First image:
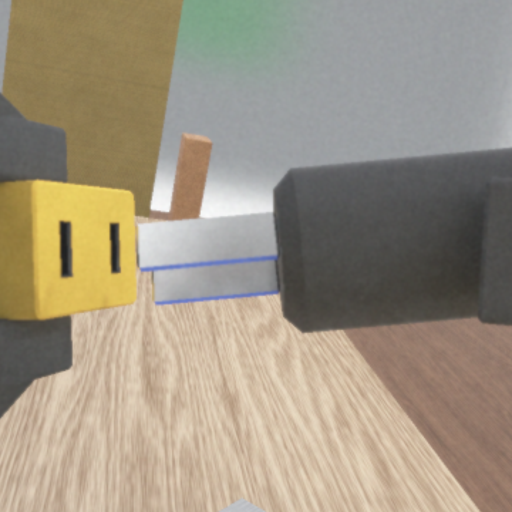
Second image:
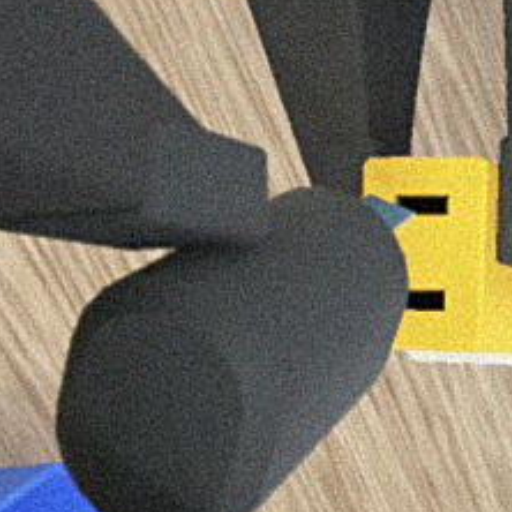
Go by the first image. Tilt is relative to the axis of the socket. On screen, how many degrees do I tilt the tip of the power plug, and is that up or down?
4°, up
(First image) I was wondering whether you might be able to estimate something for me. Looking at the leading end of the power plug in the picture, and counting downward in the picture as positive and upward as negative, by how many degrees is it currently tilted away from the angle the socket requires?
+4°
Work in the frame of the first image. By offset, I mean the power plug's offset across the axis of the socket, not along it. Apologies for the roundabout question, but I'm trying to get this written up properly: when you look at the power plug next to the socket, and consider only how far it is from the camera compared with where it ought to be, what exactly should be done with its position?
Move it closer to the camera
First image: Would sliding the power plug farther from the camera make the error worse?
Yes
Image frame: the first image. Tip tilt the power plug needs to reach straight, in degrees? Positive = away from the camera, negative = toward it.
+21°
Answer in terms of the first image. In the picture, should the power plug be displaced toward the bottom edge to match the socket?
No
